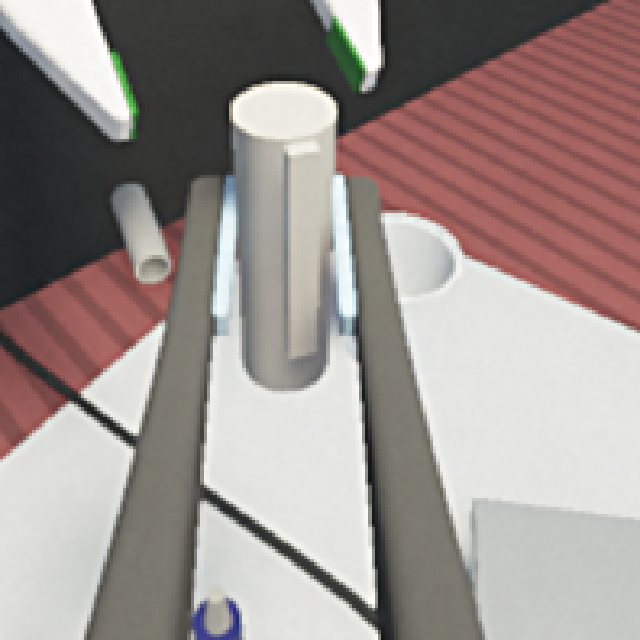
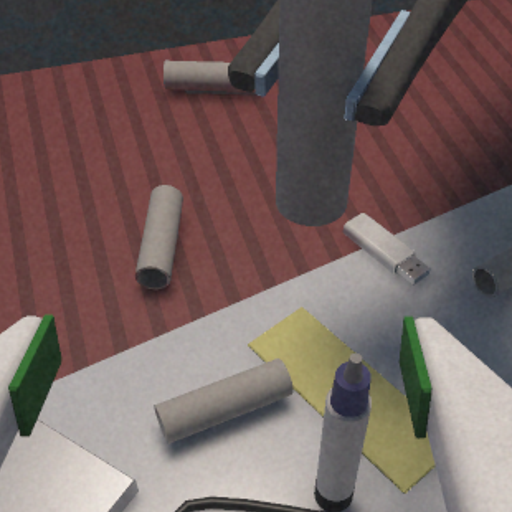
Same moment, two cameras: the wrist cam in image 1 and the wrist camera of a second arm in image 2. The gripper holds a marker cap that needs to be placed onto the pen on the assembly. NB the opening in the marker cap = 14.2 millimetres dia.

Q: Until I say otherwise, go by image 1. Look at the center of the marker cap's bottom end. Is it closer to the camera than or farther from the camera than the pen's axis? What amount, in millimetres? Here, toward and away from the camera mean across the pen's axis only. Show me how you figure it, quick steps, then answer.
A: Image 1: lower end at (285, 359), pen at (215, 594)
Image 2: lower end at (311, 201), pen at (356, 358)
Let g be the gap along the axis, d the offset away from image 1's camera, and s the offset to the right in image 1
s ≈ 16.0 mm
In image 1 it looks 38.3 mm out along the axis: 0.52 g + 0.85 d - 0.06 s = 38.3
In image 2 it looks 35.4 mm out along the axis: 0.58 g - 0.8 d + 0.12 s = 35.4
Solving: g = 65.9 mm, d = 5.9 mm
So: 5.9 mm farther
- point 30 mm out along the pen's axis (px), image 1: (210, 508)
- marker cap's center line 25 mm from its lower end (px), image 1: (284, 261)
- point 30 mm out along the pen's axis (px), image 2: (366, 296)
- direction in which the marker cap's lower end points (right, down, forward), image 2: [-0.02, 0.62, 0.78]
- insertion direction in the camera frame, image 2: [-0.02, 0.62, 0.78]
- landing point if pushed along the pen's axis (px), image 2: (300, 358)
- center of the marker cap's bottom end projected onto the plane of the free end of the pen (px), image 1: (285, 563)
